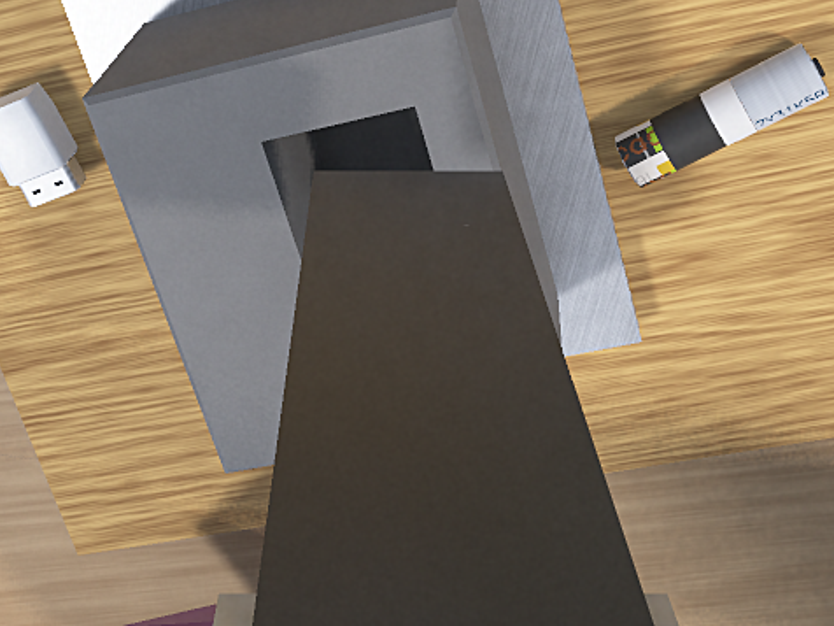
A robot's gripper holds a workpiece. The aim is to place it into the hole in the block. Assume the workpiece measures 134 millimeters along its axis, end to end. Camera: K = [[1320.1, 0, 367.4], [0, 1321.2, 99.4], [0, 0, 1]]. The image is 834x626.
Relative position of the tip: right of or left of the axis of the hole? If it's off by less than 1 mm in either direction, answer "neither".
Right

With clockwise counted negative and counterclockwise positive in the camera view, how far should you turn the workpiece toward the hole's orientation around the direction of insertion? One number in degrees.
+15.7°

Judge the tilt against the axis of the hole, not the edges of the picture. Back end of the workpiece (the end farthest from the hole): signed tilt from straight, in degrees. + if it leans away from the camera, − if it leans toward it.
-8.1°

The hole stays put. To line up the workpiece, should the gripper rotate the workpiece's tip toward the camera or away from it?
Rotate the tip 8.1° toward the camera.

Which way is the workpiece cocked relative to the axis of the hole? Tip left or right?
Left

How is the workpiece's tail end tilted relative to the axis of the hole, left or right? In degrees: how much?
Right, 4.2°

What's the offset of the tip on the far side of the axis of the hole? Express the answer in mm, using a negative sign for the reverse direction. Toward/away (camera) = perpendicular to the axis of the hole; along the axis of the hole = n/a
-9.6

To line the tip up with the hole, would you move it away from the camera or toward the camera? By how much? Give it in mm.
Away, 9.6 mm
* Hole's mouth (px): (359, 195)
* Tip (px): (407, 259)
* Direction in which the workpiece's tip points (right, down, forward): [0.00, -0.24, 0.97]
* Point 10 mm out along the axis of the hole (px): (354, 216)
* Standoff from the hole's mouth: 41.4 mm
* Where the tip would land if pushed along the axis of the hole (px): (421, 164)
